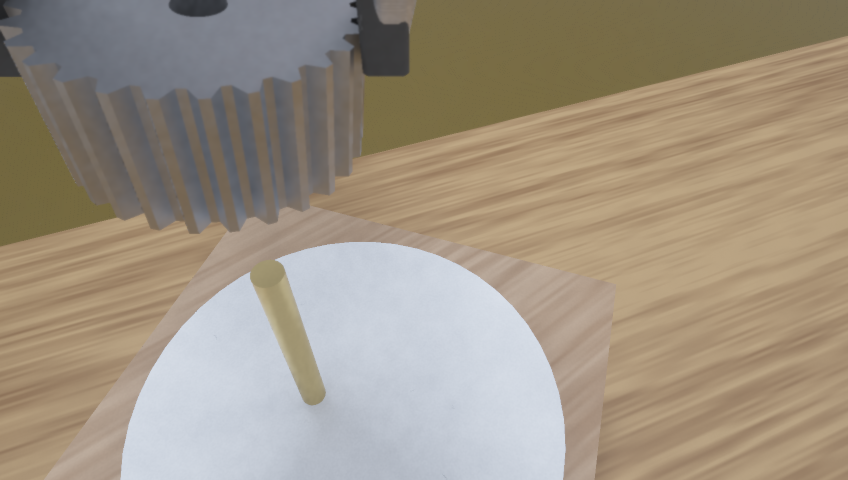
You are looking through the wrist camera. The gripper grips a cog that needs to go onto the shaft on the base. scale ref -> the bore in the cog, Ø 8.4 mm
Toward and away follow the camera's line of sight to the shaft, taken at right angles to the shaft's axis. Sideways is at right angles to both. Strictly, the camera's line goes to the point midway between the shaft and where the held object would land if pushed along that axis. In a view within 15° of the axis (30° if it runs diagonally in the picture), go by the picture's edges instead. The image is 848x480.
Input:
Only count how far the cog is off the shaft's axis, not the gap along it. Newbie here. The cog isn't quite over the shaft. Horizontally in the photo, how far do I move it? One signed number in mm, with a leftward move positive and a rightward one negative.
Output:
+1.9 mm
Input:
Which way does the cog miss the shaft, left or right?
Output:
right
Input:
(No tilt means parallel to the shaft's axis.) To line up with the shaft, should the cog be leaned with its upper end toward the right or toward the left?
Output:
Its upper end should be leaned toward the left.
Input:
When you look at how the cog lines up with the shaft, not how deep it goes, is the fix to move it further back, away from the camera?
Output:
No
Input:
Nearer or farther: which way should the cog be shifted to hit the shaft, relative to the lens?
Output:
Nearer
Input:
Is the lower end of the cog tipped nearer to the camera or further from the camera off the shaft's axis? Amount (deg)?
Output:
0.1° nearer
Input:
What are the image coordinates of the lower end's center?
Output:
(225, 132)
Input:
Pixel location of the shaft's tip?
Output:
(267, 273)
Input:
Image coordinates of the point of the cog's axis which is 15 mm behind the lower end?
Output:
(209, 58)
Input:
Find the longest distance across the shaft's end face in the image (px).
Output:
36
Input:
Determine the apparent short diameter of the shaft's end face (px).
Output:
27
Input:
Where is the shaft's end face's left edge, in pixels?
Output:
(250, 279)
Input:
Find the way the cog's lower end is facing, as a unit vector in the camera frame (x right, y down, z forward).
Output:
[-0.11, 0.67, 0.74]
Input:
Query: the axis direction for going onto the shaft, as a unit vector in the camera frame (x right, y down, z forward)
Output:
[-0.01, 0.63, 0.78]
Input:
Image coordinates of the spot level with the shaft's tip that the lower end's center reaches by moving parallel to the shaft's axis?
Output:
(270, 259)
